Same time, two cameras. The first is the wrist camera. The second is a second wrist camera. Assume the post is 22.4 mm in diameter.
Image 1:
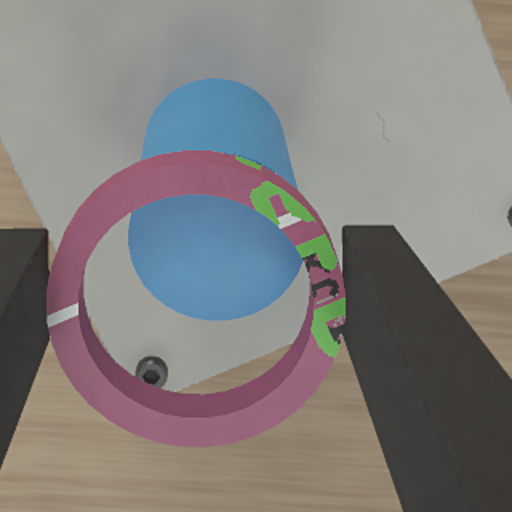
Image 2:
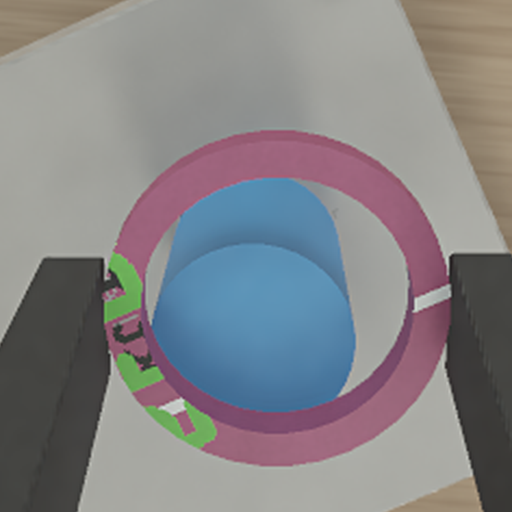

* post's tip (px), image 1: (217, 238)
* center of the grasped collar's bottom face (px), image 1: (196, 288)
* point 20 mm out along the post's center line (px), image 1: (220, 336)
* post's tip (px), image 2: (252, 342)
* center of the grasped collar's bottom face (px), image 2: (276, 291)
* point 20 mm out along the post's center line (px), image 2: (248, 432)
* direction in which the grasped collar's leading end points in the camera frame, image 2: [-0.01, -0.20, 0.98]
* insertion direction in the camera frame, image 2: [0.00, -0.16, 0.99]
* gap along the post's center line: 0.001 m
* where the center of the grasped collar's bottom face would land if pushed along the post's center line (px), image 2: (276, 288)
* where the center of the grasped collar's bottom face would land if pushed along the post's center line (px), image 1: (196, 284)
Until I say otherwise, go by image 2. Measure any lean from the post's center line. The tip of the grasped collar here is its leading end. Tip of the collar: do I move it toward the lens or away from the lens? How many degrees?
Away from the lens, 2°
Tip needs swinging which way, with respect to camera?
Away from the camera.
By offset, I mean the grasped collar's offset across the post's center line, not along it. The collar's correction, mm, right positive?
-3 mm
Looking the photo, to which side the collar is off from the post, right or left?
Right
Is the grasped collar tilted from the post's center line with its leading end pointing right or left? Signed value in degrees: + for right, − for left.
-1
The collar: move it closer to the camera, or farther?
Farther
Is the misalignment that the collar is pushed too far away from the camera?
No
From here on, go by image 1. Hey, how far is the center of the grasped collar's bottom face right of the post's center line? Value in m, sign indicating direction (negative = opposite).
-0.003
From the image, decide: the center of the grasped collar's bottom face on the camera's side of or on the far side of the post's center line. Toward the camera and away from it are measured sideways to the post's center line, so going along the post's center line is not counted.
far side
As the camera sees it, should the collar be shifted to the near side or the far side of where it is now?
the near side
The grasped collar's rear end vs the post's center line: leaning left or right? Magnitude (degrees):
left, 1 deg
